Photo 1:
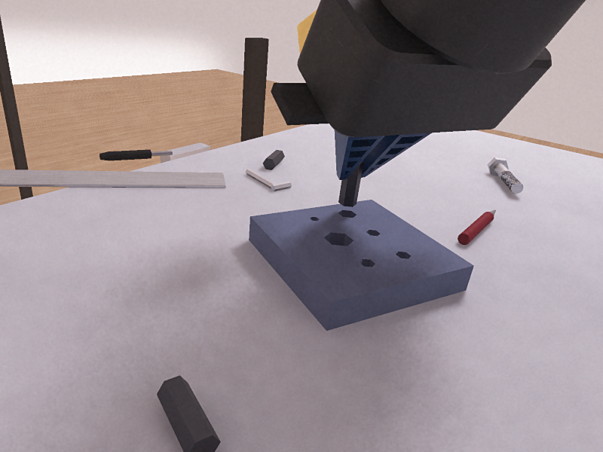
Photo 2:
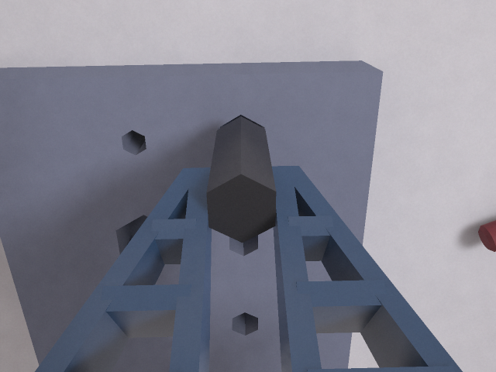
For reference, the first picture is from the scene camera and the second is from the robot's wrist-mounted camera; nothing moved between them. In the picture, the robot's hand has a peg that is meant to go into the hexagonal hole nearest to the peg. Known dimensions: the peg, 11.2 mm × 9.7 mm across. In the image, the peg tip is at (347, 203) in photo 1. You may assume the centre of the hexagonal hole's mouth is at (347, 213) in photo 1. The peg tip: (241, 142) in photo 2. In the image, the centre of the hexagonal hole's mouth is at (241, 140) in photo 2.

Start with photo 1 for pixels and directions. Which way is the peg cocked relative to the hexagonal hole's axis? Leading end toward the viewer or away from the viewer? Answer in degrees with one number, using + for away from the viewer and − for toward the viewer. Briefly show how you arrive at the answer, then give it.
Leading end at (347, 203)
10 mm back along its center line: (349, 188)
If it were straight, that would be at (349, 188)
The difference has a component of 0.1 px toward the viewer
At about 0.59 px/mm, that's 0.1 / 0.59 = 0.2 mm
Its back end leans asin(0.2 / 10) = 1° that way, so its leading end points away from the viewer
Final answer: +1
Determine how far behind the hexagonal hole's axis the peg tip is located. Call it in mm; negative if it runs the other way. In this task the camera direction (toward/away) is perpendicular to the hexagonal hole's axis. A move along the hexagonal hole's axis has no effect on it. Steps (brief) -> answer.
Photo 1: leading end at (347, 203), hexagonal hole at (347, 213)
Photo 2: leading end at (241, 142), hexagonal hole at (241, 140)
Let g be the gap along the axis, d the offset away from photo 1's camera, and s the offset to the right in photo 1
s ≈ -1.1 mm
In photo 1 it looks 6.4 mm out along the axis: 0.91 g + 0.41 d = 6.4
In photo 2 it looks 0.5 mm out along the axis: 0.32 g - 0.74 d + 0.58 s = 0.5
Solving: g = 6.5 mm, d = 1.3 mm
Final answer: +1.3
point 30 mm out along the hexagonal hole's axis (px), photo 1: (354, 167)
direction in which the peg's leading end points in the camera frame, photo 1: [-0.09, 0.88, 0.46]
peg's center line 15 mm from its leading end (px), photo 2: (241, 173)
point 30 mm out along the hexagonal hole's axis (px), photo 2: (243, 204)
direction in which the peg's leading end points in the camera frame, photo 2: [-0.01, -0.42, 0.91]
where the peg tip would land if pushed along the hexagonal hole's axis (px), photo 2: (241, 133)
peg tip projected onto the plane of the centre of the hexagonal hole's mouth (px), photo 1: (345, 212)
